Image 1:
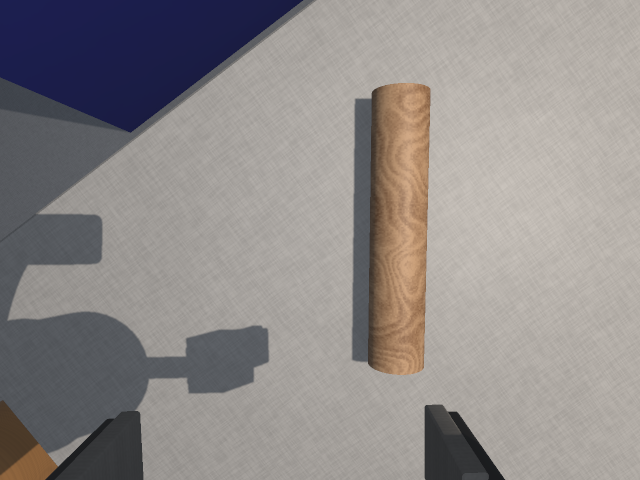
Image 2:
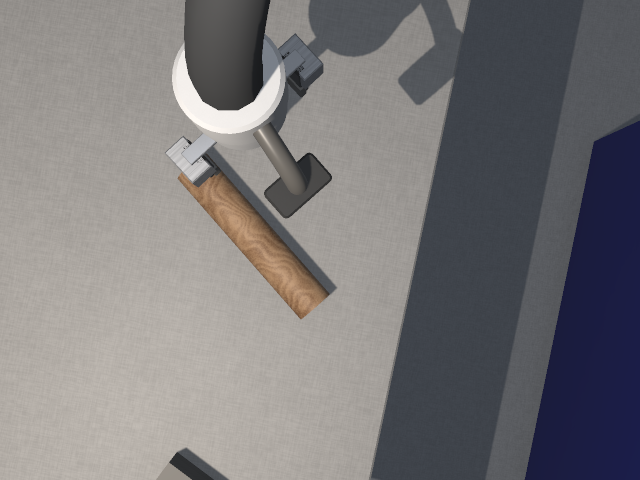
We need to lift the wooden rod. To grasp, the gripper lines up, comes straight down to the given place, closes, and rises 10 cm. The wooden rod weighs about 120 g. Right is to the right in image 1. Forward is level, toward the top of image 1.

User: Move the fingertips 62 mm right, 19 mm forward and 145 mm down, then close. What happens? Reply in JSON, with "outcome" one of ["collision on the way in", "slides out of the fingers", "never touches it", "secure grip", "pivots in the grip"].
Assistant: {"outcome": "secure grip"}
